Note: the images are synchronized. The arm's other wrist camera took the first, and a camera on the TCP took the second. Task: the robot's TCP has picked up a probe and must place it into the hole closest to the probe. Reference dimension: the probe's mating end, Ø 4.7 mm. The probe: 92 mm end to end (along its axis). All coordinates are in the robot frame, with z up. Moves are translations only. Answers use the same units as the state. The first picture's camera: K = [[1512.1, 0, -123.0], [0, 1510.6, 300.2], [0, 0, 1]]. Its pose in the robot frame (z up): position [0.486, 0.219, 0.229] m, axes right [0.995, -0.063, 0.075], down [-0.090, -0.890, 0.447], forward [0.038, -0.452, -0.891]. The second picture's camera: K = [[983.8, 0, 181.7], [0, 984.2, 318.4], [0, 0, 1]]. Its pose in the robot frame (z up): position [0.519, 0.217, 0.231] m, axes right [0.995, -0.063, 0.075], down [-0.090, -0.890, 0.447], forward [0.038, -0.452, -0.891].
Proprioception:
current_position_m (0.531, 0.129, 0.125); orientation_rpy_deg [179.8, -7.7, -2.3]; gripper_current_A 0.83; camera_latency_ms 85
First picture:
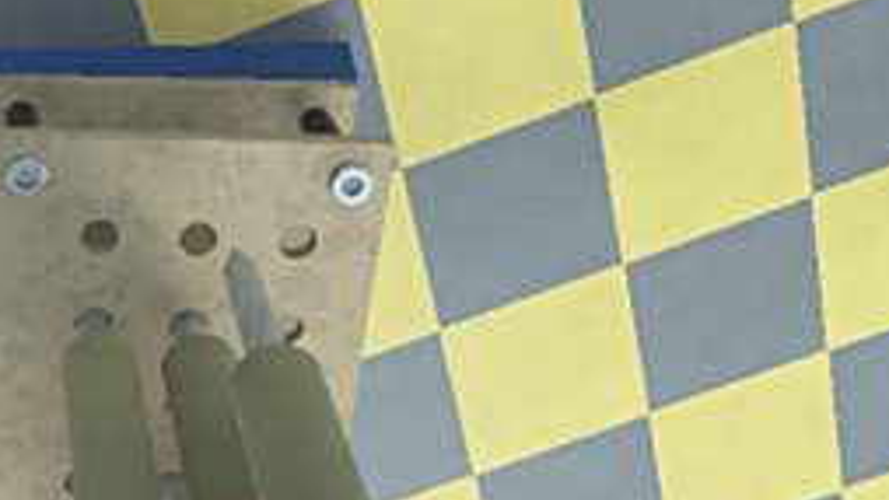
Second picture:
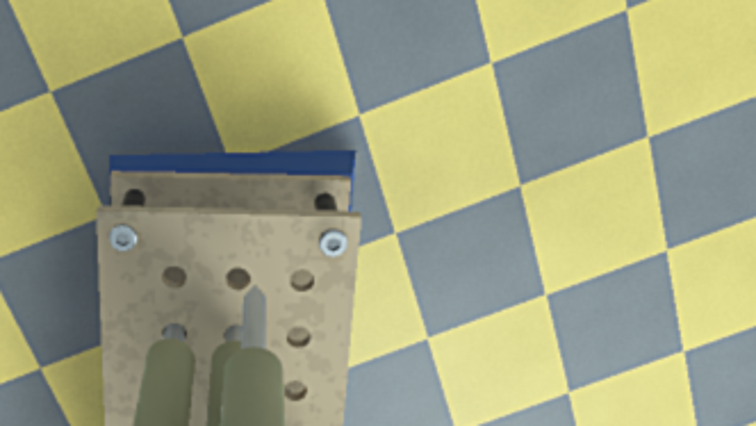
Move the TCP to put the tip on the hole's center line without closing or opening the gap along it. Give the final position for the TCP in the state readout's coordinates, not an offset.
(0.527, 0.127, 0.125)
